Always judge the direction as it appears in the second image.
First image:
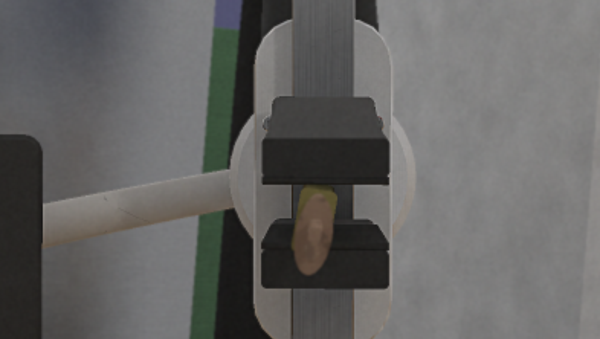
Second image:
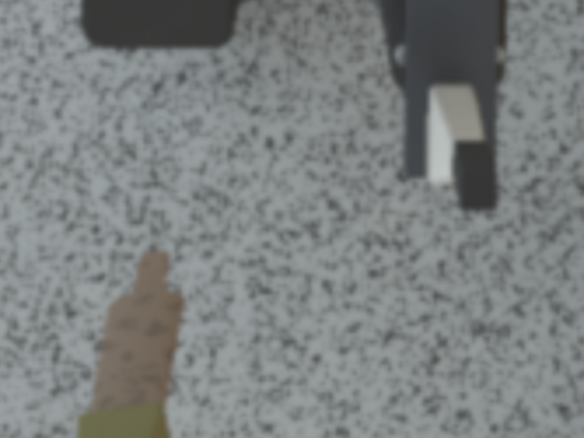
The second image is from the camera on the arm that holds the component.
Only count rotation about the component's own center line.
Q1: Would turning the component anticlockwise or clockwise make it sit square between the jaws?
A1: clockwise
